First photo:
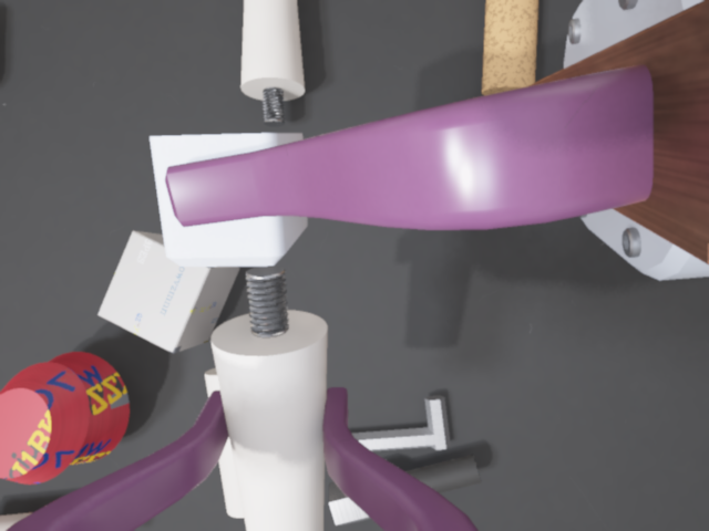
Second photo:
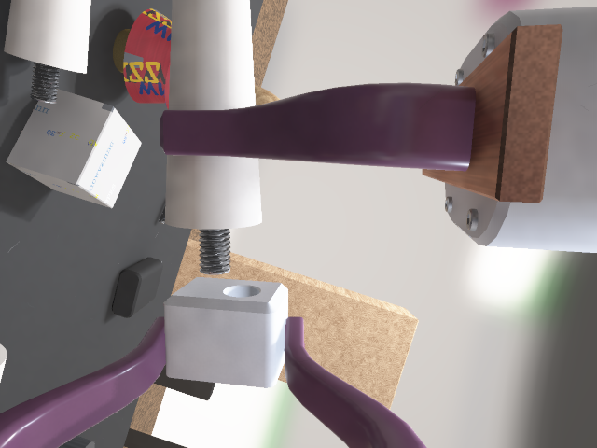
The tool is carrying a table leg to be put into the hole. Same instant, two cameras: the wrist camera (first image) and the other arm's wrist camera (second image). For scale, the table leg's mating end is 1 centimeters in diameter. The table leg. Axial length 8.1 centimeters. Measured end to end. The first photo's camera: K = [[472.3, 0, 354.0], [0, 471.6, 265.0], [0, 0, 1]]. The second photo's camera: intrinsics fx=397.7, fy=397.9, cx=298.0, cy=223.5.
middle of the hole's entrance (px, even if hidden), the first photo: [246, 253]
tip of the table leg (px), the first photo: [265, 270]
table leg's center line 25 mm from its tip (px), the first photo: [272, 362]
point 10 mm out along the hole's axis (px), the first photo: [250, 295]
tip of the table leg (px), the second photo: [215, 270]
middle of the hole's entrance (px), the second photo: [242, 290]
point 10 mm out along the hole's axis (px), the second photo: [242, 260]
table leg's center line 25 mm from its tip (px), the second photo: [214, 191]
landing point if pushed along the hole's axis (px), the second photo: [215, 290]
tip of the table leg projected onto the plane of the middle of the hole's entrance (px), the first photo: [263, 244]
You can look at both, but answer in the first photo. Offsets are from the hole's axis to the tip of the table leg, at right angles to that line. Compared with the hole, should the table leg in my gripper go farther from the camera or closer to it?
It should go closer to the camera.
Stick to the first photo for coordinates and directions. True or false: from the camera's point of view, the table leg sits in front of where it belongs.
False
